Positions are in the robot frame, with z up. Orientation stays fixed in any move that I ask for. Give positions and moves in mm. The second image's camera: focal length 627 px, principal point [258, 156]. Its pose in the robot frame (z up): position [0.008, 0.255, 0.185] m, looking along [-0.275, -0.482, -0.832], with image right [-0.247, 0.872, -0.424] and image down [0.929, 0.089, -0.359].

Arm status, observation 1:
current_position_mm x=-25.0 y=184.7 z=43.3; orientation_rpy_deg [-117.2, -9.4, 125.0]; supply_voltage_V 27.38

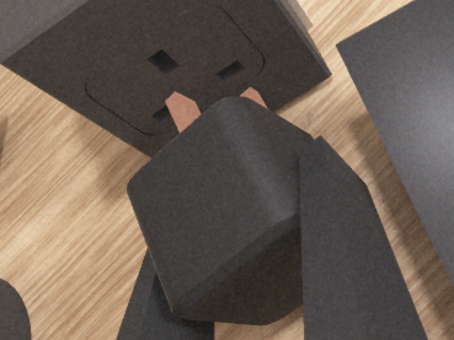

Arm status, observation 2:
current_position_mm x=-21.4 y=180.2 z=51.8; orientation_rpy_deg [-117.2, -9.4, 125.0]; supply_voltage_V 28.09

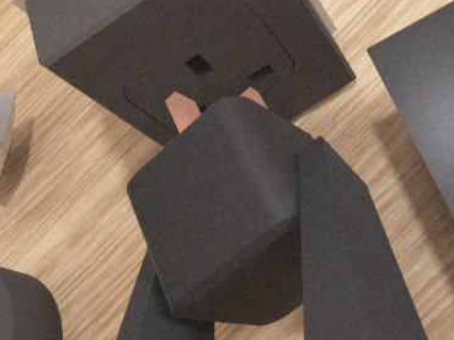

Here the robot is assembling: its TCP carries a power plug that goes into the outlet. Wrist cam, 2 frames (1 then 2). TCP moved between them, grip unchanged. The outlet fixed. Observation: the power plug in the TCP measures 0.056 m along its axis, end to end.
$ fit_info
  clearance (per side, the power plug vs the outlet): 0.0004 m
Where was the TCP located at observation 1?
x=-25.0 y=184.7 z=43.3
